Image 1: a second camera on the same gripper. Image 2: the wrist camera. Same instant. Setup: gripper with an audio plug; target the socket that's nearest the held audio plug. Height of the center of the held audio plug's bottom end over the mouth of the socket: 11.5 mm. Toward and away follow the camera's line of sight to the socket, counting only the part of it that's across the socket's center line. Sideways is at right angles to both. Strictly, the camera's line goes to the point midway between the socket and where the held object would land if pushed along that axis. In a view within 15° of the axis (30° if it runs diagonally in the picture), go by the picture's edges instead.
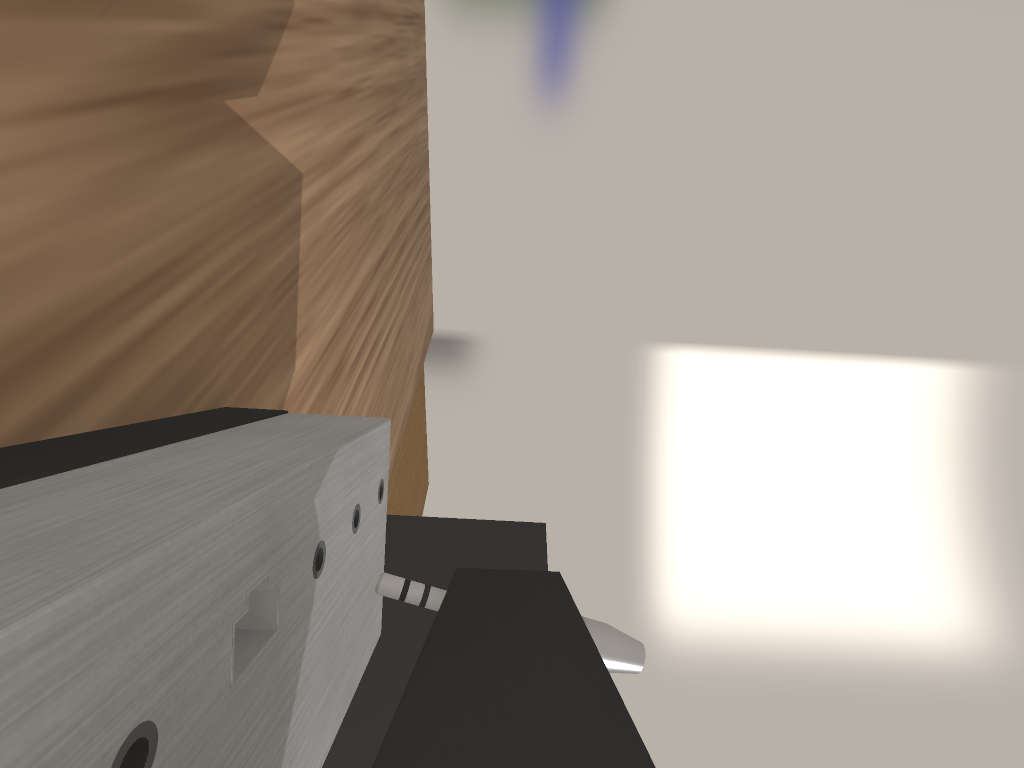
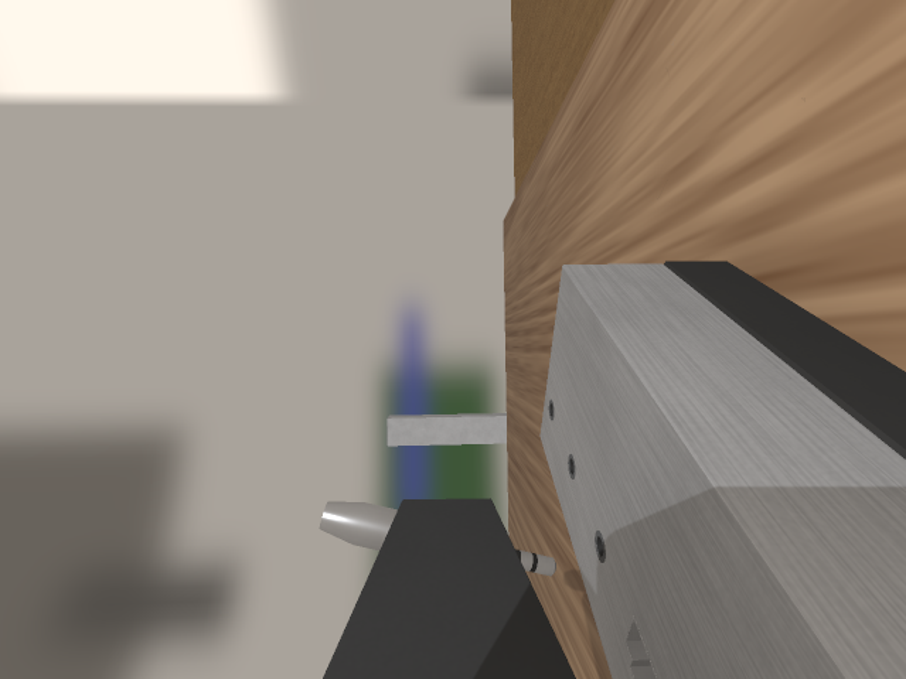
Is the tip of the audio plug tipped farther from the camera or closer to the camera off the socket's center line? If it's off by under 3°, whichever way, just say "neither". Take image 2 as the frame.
farther
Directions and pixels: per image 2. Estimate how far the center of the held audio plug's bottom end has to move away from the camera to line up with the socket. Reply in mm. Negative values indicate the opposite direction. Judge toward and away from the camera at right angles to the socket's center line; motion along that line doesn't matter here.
4.0
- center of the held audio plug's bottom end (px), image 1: [377, 582]
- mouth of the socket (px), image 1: [319, 559]
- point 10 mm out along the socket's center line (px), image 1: [376, 562]
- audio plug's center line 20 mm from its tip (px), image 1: [490, 615]
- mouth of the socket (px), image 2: [600, 546]
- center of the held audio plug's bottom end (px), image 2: [553, 567]
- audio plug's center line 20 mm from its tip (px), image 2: [459, 546]
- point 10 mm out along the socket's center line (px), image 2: [554, 547]
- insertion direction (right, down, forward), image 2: [1.00, -0.01, 0.03]
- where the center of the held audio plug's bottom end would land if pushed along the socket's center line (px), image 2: [609, 565]
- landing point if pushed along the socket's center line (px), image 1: [308, 578]
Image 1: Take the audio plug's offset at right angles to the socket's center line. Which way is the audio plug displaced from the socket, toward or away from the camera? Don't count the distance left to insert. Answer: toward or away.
toward
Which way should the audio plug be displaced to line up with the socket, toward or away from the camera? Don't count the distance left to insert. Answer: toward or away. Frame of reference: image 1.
away
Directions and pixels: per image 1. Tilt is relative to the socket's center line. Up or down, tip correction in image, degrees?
Down 13°
